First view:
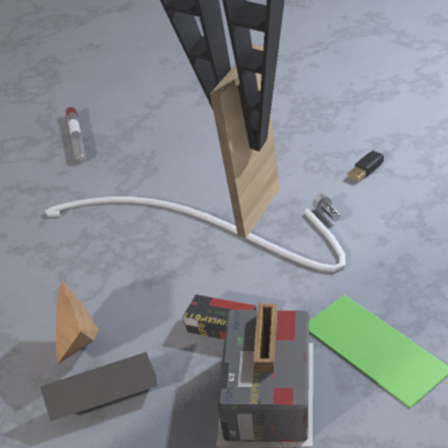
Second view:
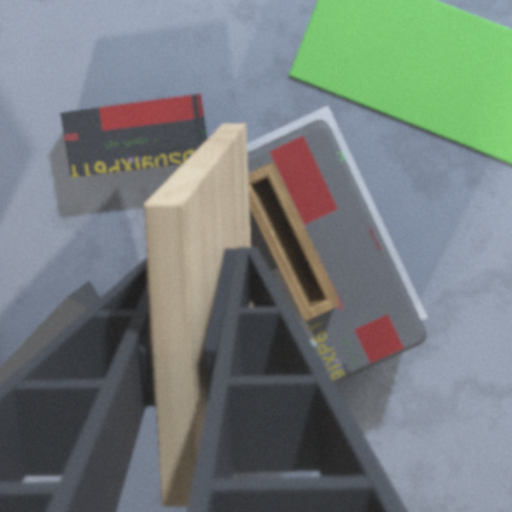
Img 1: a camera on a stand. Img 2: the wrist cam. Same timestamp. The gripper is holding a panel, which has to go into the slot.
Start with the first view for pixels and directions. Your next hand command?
Tilt the panel's back end 4° to the right and 4° away from the viewer, pivoting on its tip. Twist it 24° anticlockwise, as seen from its back end. Shift the panel 0.001 m to the left and 0.021 m toward the viewer. Then slide it straight in.
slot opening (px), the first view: [265, 331]
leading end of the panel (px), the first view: [259, 212]
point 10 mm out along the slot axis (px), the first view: [264, 320]
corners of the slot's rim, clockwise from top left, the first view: [262, 306], [271, 306], [268, 358], [258, 357]
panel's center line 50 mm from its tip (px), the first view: [247, 138]
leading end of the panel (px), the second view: [238, 216]
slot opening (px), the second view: [288, 243]
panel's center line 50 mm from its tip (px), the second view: [209, 279]
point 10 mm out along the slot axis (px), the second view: [287, 248]
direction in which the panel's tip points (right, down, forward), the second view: [0.05, -0.18, 0.98]
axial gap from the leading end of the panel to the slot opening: 0.077 m
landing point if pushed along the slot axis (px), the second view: [257, 184]
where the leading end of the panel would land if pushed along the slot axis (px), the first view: [265, 307]

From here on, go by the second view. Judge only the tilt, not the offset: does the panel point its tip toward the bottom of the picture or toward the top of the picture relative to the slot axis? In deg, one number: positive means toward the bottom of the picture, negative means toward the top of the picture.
-5

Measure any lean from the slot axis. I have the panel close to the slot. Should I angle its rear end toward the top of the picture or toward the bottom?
Top
